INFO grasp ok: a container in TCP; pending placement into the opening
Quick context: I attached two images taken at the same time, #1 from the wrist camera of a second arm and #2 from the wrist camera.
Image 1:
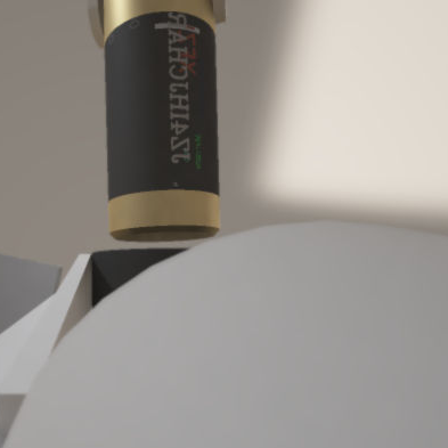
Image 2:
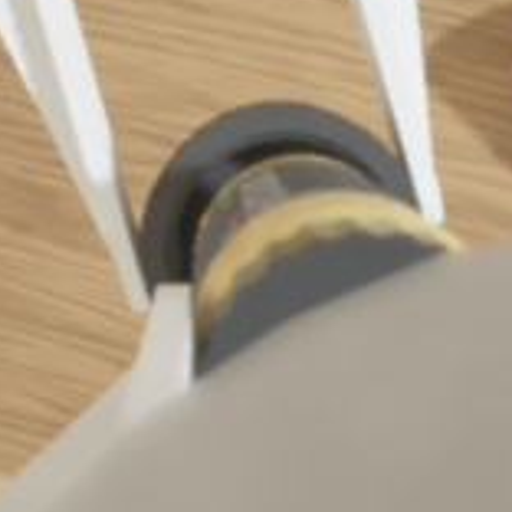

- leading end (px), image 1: (164,237)
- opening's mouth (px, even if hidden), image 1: (171,253)
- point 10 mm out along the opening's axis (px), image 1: (171,227)
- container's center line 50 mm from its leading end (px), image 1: (160,109)
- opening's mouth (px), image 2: (282,251)
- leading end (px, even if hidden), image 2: (297,258)
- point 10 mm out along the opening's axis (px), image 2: (284,258)
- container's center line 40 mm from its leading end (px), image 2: (315,295)
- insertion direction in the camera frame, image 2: [0.03, -0.22, 0.97]
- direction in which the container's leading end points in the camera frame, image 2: [0.00, -0.22, 0.98]
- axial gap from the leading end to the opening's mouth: 6.2 mm
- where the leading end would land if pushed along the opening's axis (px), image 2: (296,253)
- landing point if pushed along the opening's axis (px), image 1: (164,253)

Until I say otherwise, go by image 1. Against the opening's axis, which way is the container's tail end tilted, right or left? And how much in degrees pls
left, 1°

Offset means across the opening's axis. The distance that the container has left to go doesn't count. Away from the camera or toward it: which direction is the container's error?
Away from the camera.

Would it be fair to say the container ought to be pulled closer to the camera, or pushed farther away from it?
pulled
